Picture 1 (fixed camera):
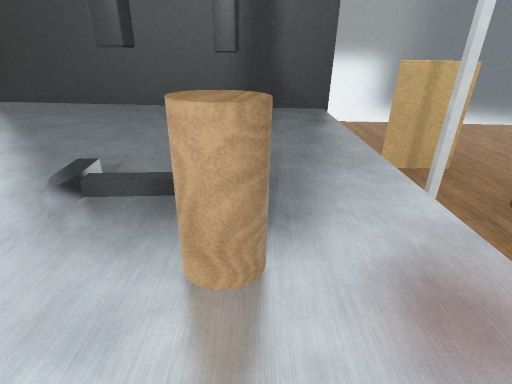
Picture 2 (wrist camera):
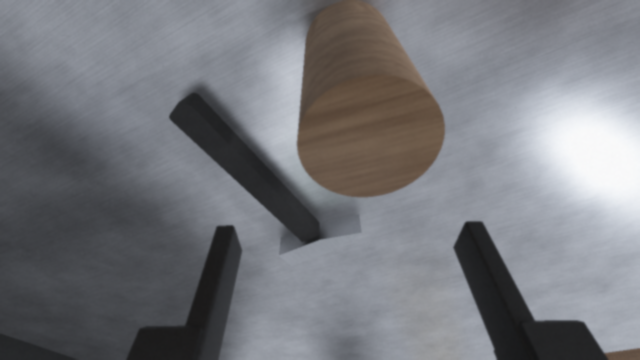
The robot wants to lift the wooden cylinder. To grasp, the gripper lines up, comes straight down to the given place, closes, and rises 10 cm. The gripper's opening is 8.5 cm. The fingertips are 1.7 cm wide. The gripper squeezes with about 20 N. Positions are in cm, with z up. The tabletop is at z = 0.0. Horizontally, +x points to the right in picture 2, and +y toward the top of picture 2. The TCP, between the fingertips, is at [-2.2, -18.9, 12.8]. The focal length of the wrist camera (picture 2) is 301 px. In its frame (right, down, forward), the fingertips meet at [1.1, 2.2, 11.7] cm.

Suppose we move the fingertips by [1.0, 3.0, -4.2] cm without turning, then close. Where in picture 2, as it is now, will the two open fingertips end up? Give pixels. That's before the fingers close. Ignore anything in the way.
[269, 113] and [469, 109]

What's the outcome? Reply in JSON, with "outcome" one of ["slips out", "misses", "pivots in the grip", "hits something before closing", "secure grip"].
{"outcome": "secure grip"}

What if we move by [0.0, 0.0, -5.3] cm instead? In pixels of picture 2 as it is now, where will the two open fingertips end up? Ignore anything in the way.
[258, 155] and [422, 152]

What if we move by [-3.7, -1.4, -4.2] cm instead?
[189, 190] and [351, 187]

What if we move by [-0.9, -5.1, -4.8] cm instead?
[254, 225] and [390, 222]

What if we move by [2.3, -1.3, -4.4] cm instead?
[302, 184] and [464, 181]
